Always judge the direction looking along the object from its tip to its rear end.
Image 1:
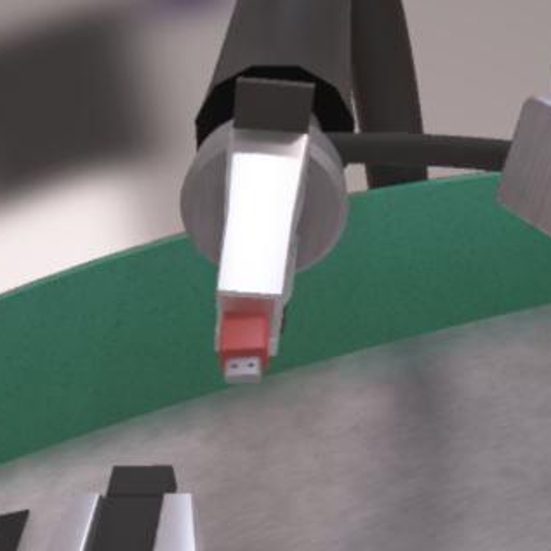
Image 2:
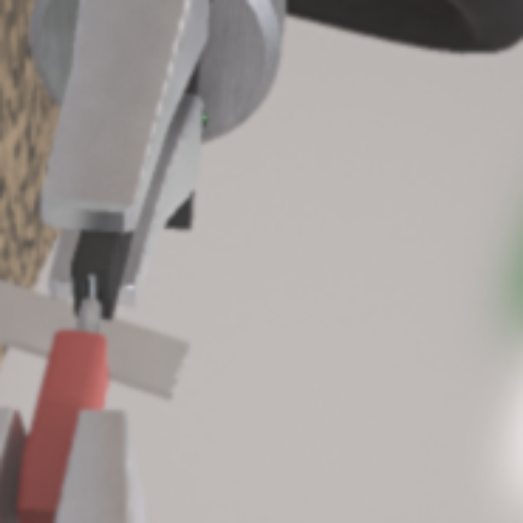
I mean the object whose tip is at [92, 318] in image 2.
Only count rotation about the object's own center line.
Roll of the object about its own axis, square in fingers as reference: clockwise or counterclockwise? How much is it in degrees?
counterclockwise, 7.7 degrees
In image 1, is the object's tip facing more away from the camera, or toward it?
toward
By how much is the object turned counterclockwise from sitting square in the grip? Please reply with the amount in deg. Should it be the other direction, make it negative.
7.7
